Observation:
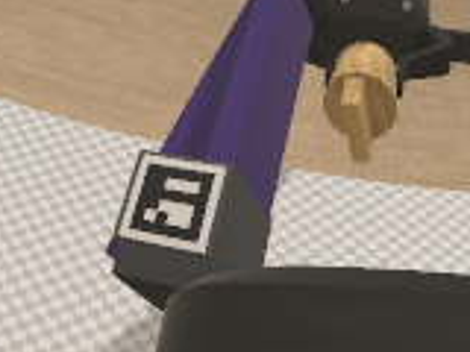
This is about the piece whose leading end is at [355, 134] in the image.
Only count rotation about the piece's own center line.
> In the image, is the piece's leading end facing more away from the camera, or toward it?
Toward

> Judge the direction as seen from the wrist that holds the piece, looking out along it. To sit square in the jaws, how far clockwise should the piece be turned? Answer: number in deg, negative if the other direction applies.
-12

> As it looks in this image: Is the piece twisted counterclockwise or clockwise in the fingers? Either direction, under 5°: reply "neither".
Counterclockwise
